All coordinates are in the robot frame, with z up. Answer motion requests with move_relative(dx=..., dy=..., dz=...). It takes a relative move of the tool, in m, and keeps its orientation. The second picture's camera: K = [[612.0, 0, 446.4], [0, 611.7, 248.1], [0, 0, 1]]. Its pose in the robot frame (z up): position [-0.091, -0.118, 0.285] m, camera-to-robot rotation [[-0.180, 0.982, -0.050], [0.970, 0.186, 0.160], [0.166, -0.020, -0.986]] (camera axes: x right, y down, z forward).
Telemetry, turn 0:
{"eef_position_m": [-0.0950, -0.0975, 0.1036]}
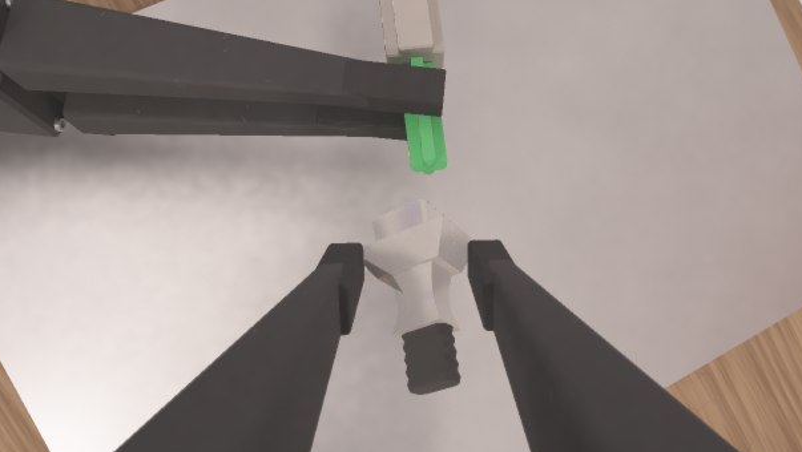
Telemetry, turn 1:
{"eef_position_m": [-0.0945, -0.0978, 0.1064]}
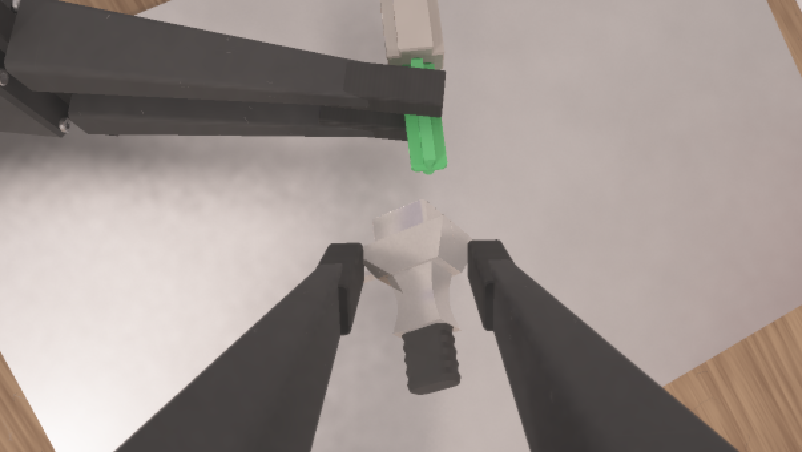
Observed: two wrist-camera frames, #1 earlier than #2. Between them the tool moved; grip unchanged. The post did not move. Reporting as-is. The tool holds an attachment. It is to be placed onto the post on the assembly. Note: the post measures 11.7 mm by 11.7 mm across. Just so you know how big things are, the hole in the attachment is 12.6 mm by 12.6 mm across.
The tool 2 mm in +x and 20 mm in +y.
move_relative(dx=0.0020, dy=0.0200, dz=0.0000)
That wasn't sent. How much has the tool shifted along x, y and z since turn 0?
[0.0005, -0.0003, 0.0028]
